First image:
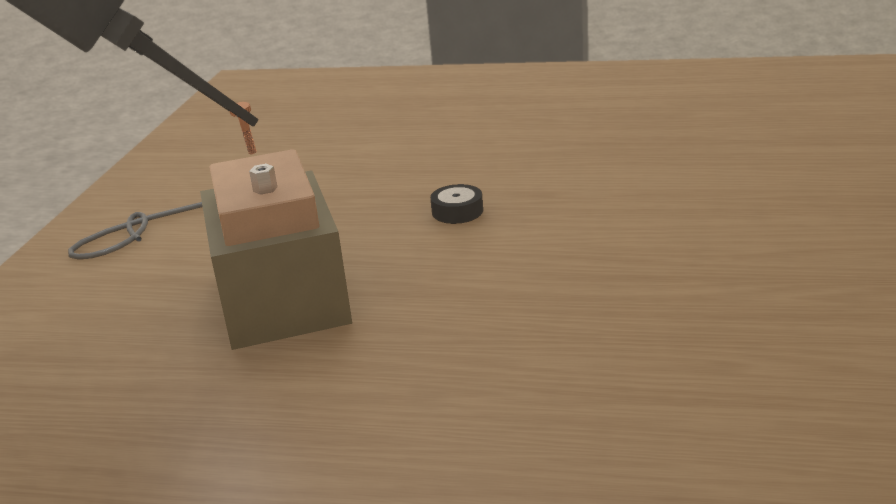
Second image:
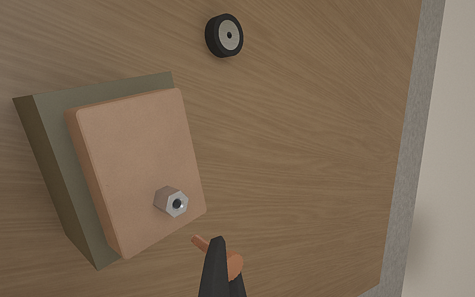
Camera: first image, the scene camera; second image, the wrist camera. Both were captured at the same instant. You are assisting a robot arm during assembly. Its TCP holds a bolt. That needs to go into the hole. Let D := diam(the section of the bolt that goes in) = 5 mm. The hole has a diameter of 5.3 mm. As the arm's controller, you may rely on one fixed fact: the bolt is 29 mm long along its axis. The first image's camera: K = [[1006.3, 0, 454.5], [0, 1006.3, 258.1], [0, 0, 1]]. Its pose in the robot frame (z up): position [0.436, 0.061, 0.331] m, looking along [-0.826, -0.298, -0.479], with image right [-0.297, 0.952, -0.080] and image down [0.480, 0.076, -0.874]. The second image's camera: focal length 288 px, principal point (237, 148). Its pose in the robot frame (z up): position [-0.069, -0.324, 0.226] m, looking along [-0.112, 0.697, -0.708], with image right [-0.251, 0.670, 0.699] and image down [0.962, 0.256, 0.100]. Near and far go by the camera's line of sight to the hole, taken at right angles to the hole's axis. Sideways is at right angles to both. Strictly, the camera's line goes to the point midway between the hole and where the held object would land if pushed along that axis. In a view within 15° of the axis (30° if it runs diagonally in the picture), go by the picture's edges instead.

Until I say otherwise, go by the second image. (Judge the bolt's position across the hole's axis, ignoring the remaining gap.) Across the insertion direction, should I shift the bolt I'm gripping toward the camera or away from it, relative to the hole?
I should shift it toward the camera.
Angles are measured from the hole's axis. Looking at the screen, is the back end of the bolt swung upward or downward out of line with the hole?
downward
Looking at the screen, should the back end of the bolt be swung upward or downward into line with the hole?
upward
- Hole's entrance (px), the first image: (261, 168)
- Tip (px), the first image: (252, 152)
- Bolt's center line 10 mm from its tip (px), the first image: (248, 137)
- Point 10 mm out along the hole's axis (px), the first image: (258, 152)
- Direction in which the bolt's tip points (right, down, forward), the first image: [0.15, 0.82, 0.55]
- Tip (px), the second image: (195, 238)
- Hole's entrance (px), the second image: (178, 204)
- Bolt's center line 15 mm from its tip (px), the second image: (212, 252)
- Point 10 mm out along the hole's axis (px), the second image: (189, 209)
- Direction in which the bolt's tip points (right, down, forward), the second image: [-0.64, -0.19, 0.74]
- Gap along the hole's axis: 15.8 mm
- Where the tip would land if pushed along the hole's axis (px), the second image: (177, 228)
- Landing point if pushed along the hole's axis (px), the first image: (257, 177)
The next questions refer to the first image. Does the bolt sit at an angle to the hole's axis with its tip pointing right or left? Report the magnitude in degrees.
5° right
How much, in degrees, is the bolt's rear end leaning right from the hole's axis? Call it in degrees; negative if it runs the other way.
-5
